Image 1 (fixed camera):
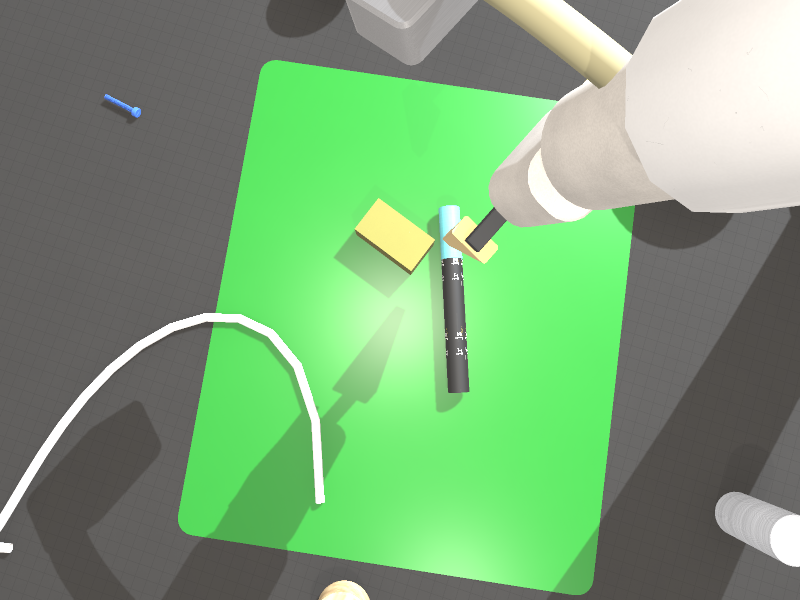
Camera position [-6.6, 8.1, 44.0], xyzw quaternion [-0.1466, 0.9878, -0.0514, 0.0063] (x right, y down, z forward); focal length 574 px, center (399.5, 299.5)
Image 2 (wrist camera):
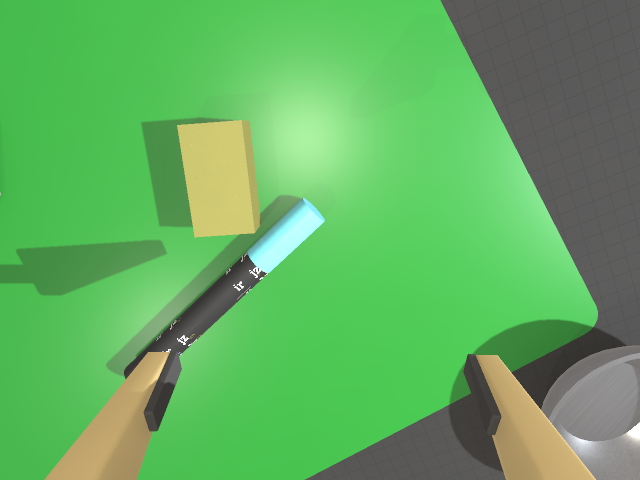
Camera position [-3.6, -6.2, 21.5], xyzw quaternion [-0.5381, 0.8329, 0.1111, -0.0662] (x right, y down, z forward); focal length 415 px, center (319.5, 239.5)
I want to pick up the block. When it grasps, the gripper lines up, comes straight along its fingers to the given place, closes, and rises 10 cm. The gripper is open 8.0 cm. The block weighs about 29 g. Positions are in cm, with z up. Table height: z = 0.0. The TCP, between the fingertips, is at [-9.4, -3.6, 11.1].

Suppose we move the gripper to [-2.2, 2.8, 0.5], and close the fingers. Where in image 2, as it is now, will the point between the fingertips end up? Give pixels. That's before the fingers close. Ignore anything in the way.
[150, 178]

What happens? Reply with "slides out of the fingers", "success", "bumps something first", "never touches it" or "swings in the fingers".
bumps something first

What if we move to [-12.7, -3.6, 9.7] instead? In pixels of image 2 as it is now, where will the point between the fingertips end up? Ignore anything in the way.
[363, 419]

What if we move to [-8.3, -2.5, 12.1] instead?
[266, 364]

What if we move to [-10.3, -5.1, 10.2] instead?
[379, 352]

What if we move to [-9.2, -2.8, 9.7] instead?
[297, 341]

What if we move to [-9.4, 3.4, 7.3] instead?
[158, 372]

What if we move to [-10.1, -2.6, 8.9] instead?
[303, 354]

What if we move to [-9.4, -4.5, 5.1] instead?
[343, 275]
